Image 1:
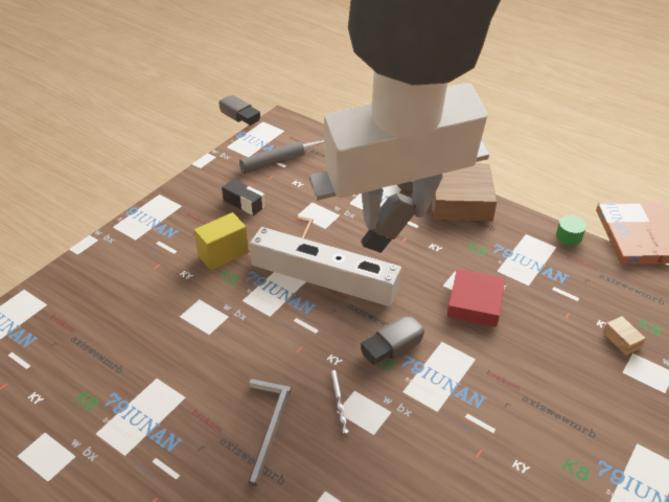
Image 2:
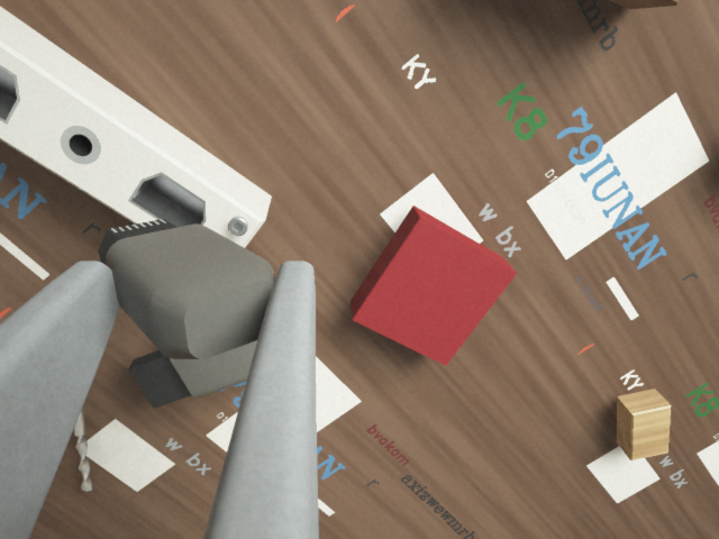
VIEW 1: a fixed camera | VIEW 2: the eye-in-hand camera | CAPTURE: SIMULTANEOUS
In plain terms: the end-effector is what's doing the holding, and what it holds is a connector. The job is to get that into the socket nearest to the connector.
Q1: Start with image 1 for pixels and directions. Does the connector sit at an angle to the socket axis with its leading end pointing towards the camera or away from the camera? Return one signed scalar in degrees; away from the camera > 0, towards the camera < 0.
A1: -15

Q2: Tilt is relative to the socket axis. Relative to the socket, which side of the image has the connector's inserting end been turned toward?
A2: Left

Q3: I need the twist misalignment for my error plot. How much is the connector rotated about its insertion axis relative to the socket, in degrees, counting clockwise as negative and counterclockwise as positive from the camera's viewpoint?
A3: 38°

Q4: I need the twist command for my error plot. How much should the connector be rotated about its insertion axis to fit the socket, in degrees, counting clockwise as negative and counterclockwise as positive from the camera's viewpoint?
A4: -38°

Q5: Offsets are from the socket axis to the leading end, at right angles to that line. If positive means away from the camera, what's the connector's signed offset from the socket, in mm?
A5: -3 mm

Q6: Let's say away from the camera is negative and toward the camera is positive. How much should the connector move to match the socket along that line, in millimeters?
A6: -3 mm
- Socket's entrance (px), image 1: (369, 266)
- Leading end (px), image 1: (369, 245)
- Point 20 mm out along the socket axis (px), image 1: (370, 249)
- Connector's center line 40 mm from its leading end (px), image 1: (399, 208)
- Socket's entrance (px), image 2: (171, 204)
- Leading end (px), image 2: (139, 245)
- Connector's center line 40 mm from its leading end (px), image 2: (211, 301)
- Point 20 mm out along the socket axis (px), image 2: (152, 228)
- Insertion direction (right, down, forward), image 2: [-0.08, -0.41, 0.91]
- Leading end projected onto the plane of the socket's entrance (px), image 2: (167, 212)
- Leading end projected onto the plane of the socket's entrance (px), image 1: (368, 269)

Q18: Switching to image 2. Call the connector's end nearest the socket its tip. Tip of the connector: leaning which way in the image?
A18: Left

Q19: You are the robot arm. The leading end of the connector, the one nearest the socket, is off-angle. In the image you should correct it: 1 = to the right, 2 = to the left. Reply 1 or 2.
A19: 1
